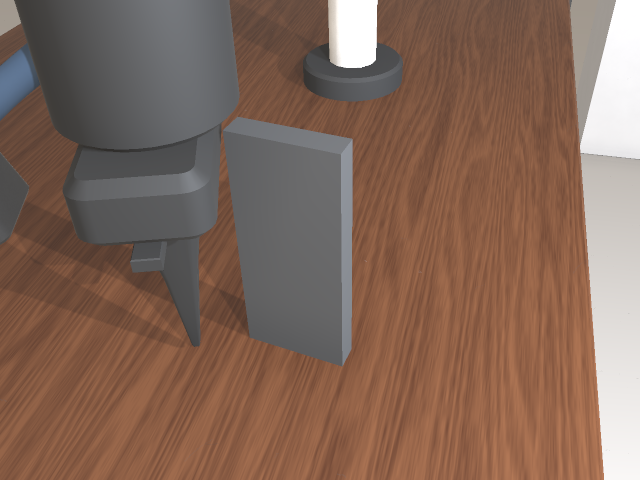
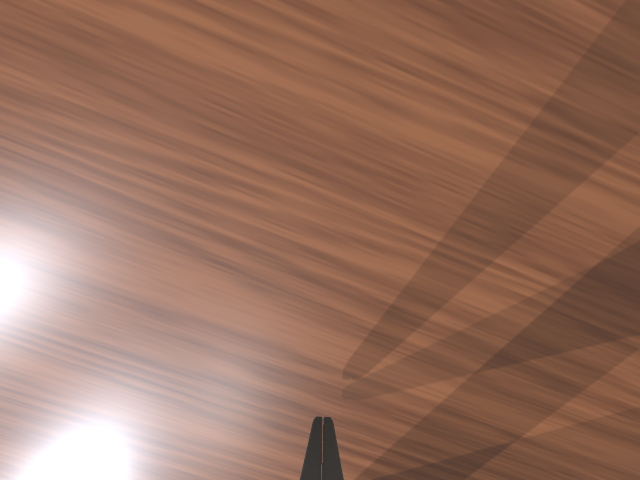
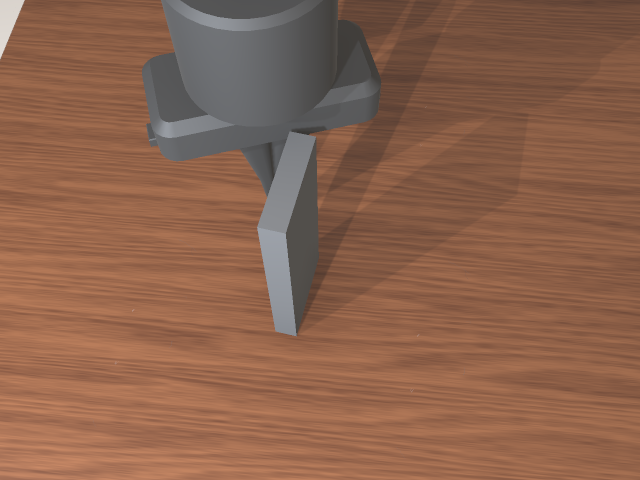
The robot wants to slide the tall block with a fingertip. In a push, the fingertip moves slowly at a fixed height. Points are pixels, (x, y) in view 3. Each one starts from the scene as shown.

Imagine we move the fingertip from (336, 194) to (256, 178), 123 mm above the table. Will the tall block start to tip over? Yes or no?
Yes

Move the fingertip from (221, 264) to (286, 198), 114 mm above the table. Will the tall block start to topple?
Yes
